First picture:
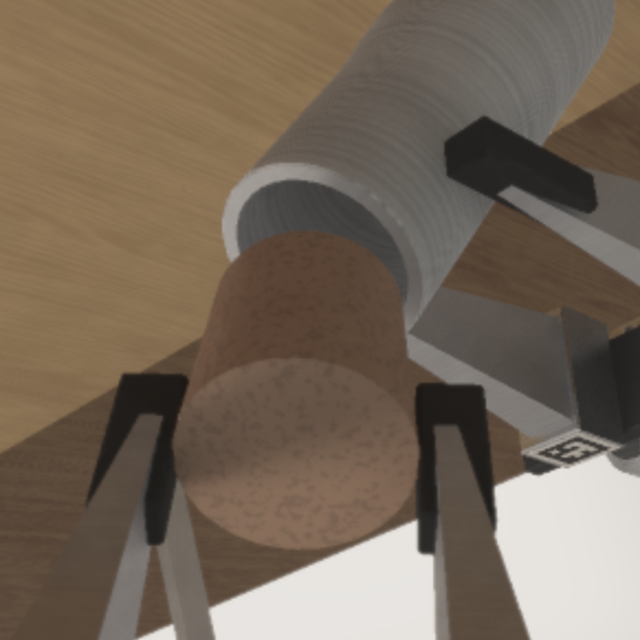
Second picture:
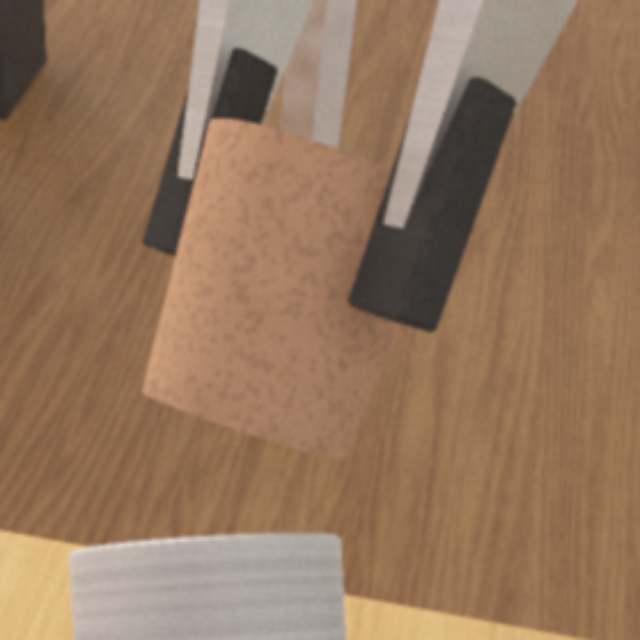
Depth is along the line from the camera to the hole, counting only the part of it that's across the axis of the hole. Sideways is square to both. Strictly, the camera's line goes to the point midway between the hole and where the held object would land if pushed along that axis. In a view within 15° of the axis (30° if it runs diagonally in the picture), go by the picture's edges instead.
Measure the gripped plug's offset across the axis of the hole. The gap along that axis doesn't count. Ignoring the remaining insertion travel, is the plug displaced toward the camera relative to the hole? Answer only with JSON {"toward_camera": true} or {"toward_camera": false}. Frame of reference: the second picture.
{"toward_camera": true}
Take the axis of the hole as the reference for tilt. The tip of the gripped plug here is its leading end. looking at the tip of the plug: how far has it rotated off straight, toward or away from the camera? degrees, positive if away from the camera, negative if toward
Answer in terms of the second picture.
+12.3°
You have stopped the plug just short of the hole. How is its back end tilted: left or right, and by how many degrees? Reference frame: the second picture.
Right, 21.8°
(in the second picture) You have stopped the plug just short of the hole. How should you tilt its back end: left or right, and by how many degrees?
Left, 21.8°
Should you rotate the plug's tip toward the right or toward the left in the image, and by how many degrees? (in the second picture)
Toward the right, 21.8°
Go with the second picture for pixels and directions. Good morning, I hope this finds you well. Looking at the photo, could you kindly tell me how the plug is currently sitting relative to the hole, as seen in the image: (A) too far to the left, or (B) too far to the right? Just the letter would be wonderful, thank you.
B
